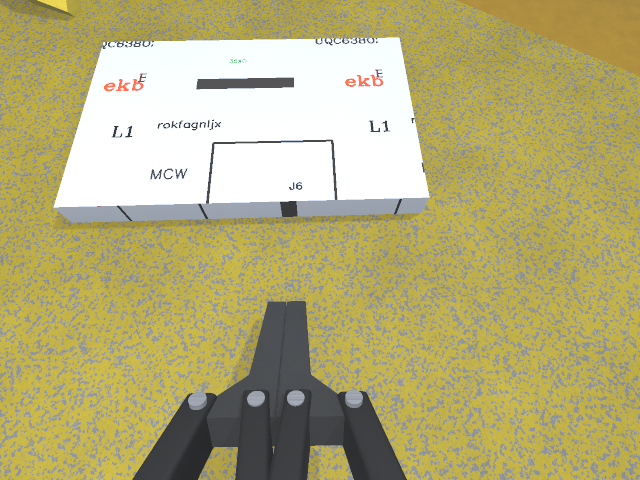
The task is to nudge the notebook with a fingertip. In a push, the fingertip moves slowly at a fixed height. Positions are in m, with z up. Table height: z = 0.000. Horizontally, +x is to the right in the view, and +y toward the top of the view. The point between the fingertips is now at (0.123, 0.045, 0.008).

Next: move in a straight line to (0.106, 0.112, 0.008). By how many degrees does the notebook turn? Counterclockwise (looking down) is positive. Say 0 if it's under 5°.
0
